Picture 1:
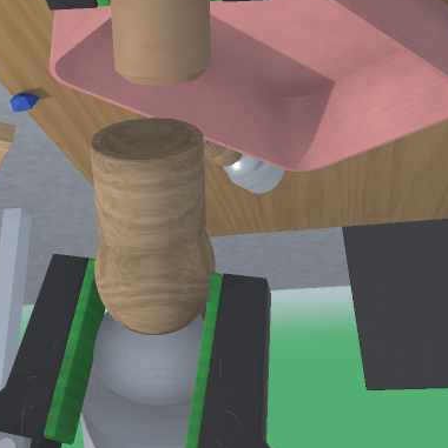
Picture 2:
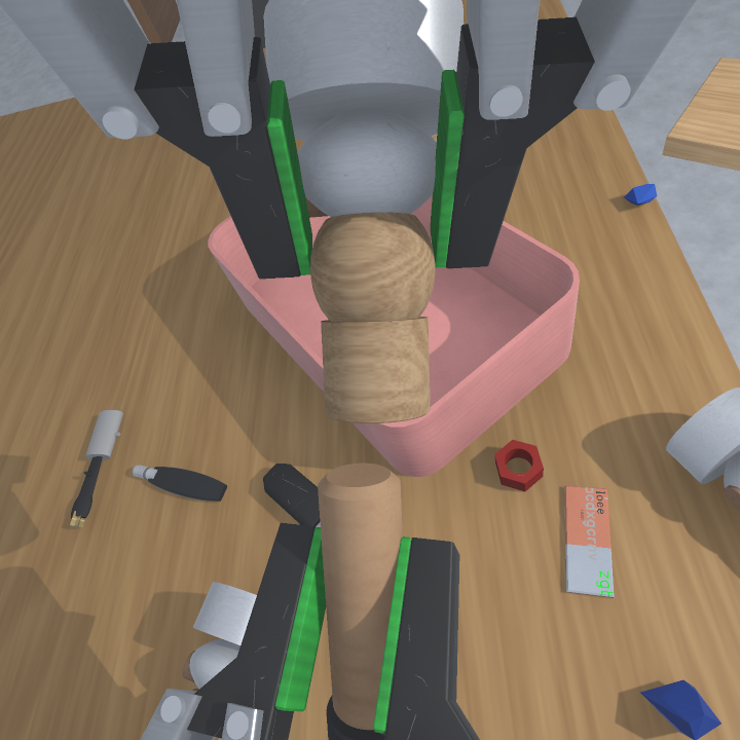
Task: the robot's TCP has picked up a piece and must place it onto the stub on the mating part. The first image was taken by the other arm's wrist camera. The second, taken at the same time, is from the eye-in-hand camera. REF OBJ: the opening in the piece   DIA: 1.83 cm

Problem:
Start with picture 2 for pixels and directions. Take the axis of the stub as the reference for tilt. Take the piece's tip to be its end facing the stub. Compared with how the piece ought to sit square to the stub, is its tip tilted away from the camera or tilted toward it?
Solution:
Toward it
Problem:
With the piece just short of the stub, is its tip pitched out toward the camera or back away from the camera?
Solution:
Out toward the camera
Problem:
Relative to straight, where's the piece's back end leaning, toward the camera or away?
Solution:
It's leaning away from the camera.
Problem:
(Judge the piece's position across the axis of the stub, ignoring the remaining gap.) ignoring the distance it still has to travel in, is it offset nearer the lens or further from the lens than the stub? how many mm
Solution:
further from the lens, 2.0 mm
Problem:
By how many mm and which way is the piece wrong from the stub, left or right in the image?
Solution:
4.8 mm right
